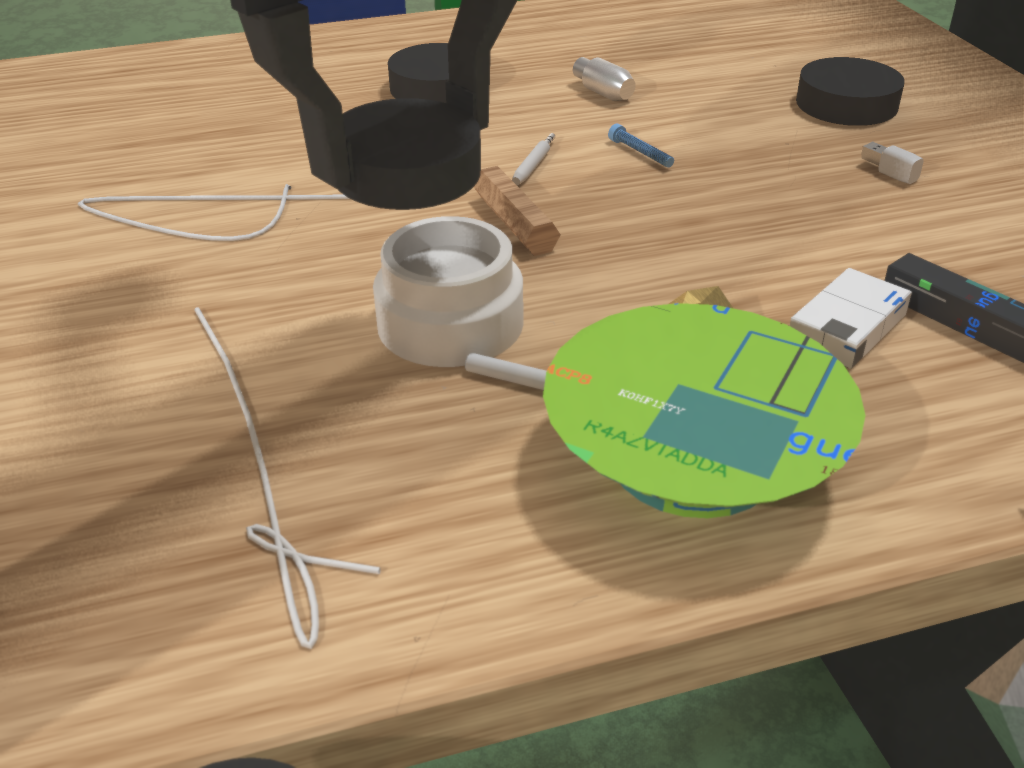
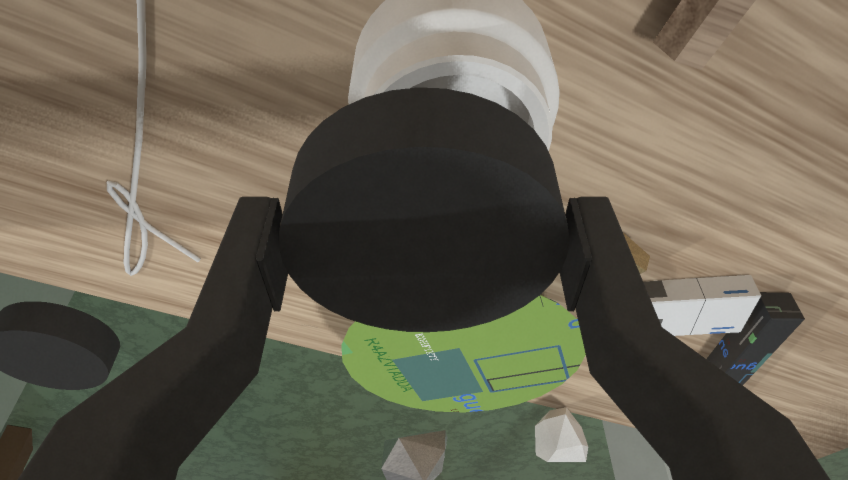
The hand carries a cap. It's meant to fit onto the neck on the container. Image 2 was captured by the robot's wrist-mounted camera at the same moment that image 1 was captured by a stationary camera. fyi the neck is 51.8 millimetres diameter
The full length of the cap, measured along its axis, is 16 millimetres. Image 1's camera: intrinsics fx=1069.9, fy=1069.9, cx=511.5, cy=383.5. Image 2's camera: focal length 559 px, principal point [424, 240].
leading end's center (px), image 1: [406, 171]
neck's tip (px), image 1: [446, 248]
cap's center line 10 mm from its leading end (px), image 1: [404, 147]
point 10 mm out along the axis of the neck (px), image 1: [445, 225]
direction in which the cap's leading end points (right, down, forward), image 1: [-0.02, 0.77, 0.64]
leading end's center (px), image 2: [423, 198]
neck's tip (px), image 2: [455, 145]
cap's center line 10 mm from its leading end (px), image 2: [423, 233]
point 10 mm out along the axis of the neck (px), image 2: [456, 169]
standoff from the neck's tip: 32.1 mm
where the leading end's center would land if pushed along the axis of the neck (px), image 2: [423, 111]
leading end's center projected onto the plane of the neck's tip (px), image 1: [412, 245]
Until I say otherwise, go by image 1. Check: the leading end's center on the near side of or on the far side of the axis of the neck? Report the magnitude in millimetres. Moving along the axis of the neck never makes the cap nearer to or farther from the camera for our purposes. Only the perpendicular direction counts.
3.5 mm to the far side
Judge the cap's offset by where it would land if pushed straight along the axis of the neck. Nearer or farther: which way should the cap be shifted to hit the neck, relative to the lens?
Nearer
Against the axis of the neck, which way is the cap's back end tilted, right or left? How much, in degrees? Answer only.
1.4° right
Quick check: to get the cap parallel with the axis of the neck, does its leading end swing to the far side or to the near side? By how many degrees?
1.4° to the near side
